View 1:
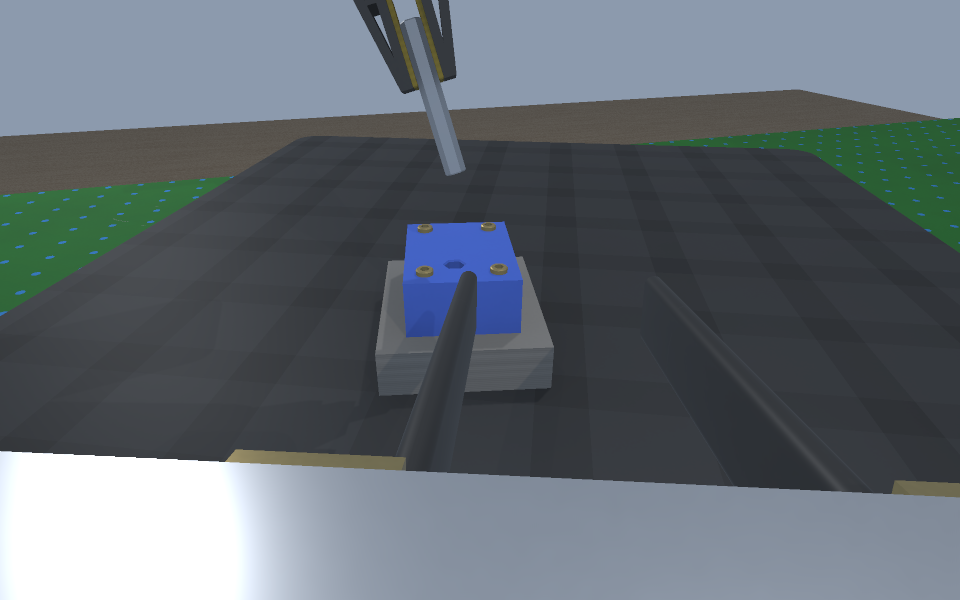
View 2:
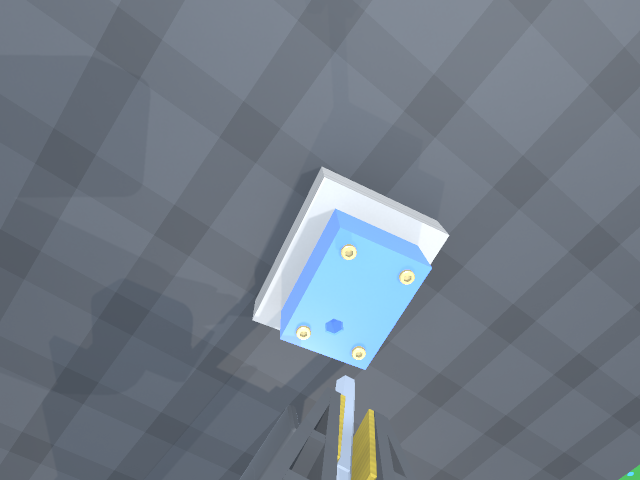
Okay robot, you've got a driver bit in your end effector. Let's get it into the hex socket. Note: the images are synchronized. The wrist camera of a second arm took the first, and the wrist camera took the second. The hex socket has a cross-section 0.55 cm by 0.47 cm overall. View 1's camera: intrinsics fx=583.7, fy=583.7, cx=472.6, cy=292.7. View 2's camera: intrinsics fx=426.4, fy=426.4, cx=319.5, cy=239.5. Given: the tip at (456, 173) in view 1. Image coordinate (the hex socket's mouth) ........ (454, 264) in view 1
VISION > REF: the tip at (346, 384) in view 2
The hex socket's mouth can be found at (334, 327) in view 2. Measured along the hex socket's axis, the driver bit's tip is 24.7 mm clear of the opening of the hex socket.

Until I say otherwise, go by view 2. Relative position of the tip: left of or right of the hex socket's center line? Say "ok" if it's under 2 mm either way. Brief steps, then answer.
Tip at (346, 384), hex socket at (334, 327)
Gap along the axis ≈ 24.7 mm
Pushed straight in, it lands at (337, 327)
Its miss has a component of 2.8 px right
Scale that way ≈ 3.26 px/mm
Offset = 2.8 / 3.26 = 0.9 mm
Answer: ok
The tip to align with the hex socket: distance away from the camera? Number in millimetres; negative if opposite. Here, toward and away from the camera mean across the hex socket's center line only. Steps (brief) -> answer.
View 2: tip at (346, 384), hex socket at (334, 327)
View 1: tip at (456, 173), hex socket at (454, 264)
Let g be the gap along the axis, d the offset away from view 2's camera, and s the offset to the right in view 2
s ≈ 0.9 mm
In view 2 it looks 14.6 mm out along the axis: 0.58 g + 0.81 d = 14.6
In view 1 it looks 22.5 mm out along the axis: 0.91 g - 0.34 d + 0.25 s = 22.5
Solving: g = 24.6 mm, d = 0.4 mm
Answer: -0.4
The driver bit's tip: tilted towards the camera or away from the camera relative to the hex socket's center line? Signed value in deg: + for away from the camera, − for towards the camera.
+19
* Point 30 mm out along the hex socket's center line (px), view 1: (452, 152)
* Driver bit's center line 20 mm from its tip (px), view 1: (431, 91)
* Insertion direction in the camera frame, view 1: [0.00, 0.88, 0.47]
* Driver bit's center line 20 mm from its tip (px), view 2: (341, 427)
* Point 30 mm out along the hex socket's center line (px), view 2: (344, 399)
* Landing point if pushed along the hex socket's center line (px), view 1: (457, 263)
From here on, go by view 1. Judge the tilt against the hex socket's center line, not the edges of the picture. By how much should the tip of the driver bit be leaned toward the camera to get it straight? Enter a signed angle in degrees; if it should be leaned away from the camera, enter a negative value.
-12°
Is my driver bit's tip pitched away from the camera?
No.
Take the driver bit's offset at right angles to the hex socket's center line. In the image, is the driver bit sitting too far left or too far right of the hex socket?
Right
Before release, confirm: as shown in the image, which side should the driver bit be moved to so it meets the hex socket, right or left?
Left
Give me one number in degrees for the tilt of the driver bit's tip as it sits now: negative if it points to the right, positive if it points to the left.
-16°
